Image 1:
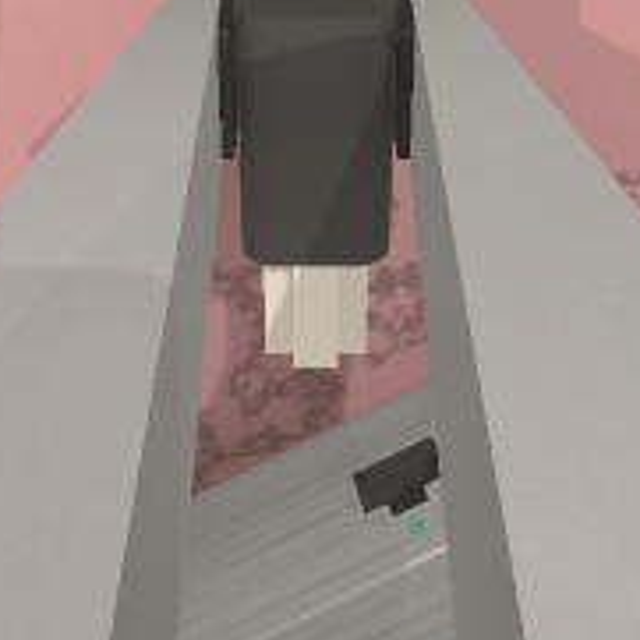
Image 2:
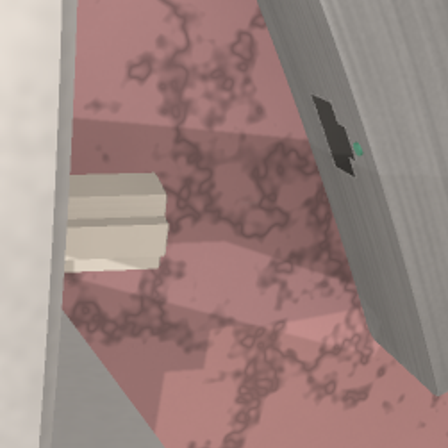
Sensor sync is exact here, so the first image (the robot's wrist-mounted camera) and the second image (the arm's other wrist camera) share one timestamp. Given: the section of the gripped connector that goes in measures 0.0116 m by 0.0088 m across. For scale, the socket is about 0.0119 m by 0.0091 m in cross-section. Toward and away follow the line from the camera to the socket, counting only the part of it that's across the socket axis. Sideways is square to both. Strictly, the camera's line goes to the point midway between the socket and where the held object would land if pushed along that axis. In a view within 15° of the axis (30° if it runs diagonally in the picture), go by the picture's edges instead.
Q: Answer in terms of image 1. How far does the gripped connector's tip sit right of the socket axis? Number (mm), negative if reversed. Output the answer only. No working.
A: 0.3
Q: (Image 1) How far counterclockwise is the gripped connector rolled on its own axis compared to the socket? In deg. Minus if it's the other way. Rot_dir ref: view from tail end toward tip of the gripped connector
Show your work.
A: Across its tip, its midline runs from (266, 336) to (364, 336)
Matched to the socket, that would run from (267, 343) to (363, 329)
So it's rolled about 12° clockwise
Answer: -12
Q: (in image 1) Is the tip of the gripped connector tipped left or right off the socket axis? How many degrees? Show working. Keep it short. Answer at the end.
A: Tip at (315, 336)
30 mm back along its center line: (315, 120)
If it were straight, that would be at (204, 156)
The difference has a component of 113.8 px right
At about 9.37 px/mm, that's 113.8 / 9.37 = 12.1 mm
Its tail end leans asin(12.1 / 30) = 24° that way, so its tip points left
Answer: Left, 24°
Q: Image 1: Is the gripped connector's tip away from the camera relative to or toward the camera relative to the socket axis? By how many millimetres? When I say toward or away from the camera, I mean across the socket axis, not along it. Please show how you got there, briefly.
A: Image 1: tip at (315, 336), socket at (398, 474)
Image 2: tip at (158, 220), socket at (333, 135)
Let g be the gap along the axis, d the offset away from image 1's camera, and s the offset to the right in image 1
s ≈ 0.3 mm
In image 1 it looks 18.2 mm out along the axis: 0.65 g + 0.76 d = 18.2
In image 2 it looks 27.1 mm out along the axis: 0.95 g + 0.31 d - 0.06 s = 27.1
Solving: g = 28.8 mm, d = -0.6 mm
Answer: Toward, 0.6 mm
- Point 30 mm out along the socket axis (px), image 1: (306, 327)
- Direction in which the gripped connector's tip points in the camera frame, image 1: [0.00, 0.88, 0.47]
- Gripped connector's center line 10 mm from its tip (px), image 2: (88, 222)
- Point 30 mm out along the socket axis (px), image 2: (150, 225)
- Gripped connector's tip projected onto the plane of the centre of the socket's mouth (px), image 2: (334, 133)
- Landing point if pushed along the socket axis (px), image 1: (403, 478)
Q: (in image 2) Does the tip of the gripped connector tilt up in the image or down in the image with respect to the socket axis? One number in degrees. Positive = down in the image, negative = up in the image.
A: 23
